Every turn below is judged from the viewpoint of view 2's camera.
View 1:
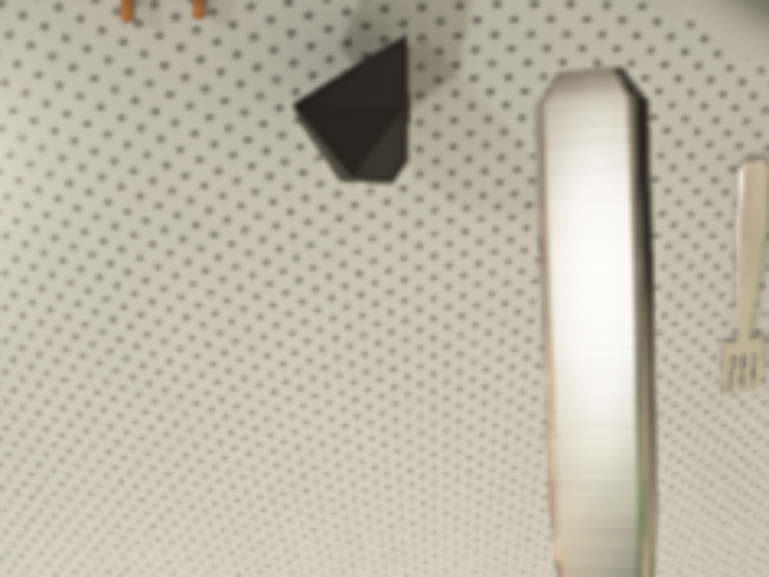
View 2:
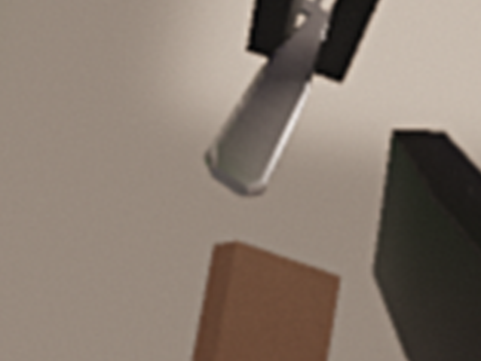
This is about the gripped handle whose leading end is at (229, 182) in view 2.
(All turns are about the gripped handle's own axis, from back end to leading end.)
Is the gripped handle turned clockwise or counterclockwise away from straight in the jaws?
Clockwise

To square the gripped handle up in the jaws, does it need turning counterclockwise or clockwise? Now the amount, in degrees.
Counterclockwise, 17°
